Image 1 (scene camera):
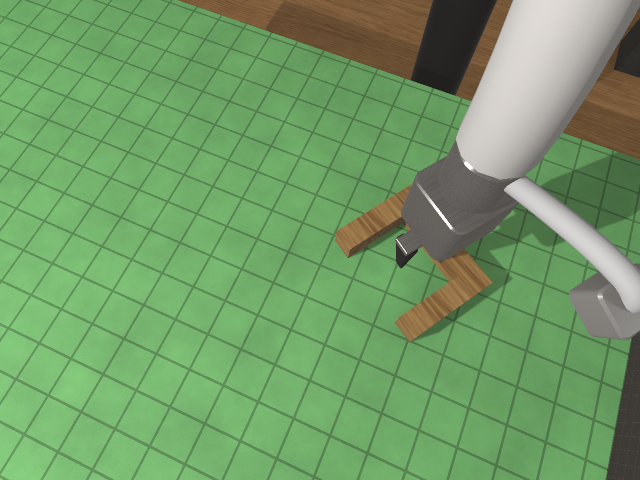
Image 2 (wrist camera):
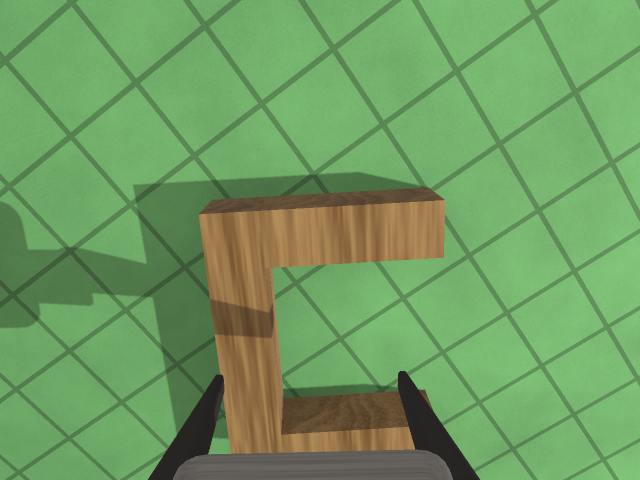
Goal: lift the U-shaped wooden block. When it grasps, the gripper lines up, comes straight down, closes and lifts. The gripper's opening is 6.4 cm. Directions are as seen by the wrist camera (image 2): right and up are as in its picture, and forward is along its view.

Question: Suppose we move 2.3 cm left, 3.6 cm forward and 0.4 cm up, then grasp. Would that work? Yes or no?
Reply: Yes

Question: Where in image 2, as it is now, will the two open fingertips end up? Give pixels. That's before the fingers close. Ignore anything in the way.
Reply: (187, 350) and (331, 347)

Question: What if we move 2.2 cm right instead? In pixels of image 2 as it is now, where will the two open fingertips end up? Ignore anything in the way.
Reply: (285, 382) and (458, 379)

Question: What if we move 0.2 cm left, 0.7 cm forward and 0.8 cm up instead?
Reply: (222, 357) and (389, 354)

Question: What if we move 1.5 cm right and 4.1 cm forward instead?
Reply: (275, 354) and (415, 352)

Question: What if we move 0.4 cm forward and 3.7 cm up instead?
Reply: (226, 280) and (395, 277)

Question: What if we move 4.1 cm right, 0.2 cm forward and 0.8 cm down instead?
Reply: (336, 404) and (507, 400)

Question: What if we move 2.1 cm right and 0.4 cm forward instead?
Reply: (283, 379) and (452, 376)
